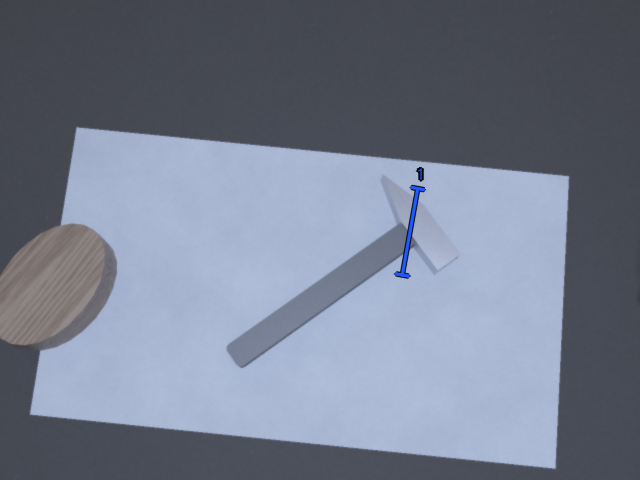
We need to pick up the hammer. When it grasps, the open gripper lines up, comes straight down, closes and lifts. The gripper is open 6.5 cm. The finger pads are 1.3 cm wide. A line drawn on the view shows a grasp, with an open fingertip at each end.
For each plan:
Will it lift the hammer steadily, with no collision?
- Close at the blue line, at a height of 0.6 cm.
Yes
